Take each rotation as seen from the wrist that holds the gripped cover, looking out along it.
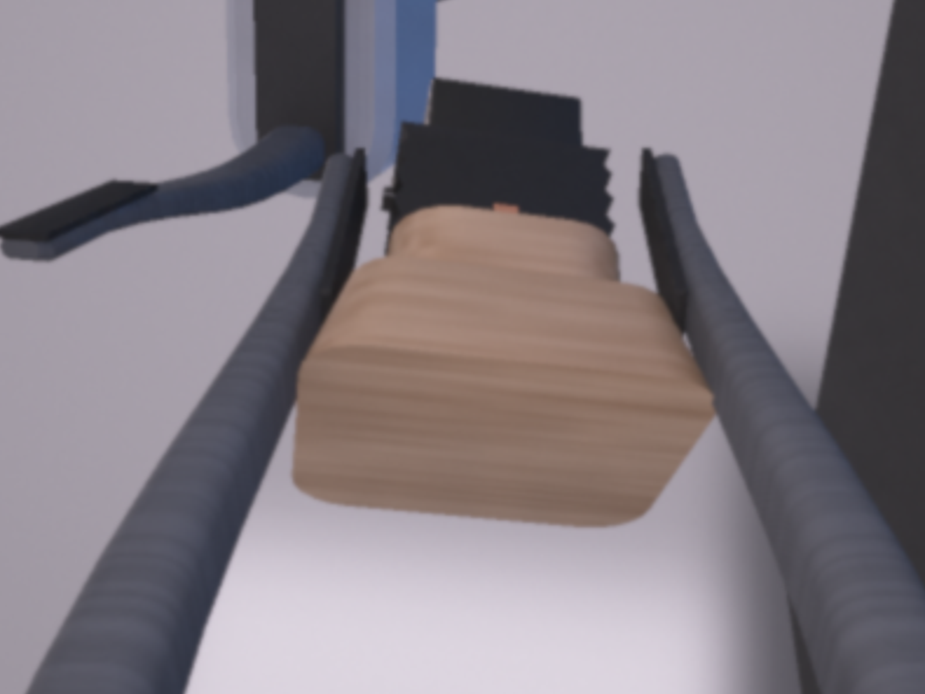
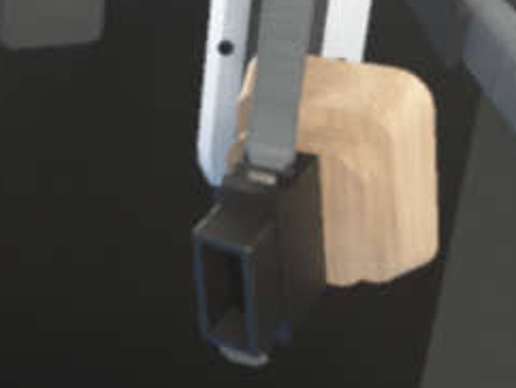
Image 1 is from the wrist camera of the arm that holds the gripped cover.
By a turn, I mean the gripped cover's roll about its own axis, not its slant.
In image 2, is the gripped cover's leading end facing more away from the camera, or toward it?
toward
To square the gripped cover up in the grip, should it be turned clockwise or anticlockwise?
anticlockwise
